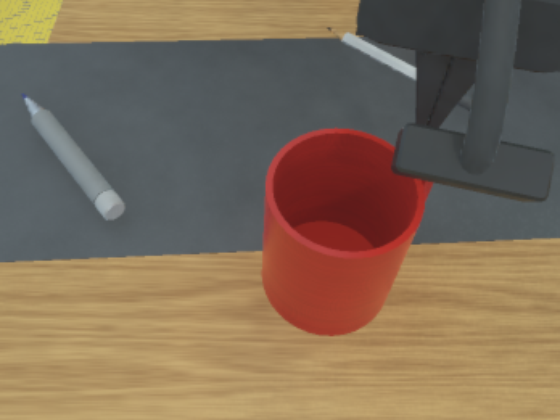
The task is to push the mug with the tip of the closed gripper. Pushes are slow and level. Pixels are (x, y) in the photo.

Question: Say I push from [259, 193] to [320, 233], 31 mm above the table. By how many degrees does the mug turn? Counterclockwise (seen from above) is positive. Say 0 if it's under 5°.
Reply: 0
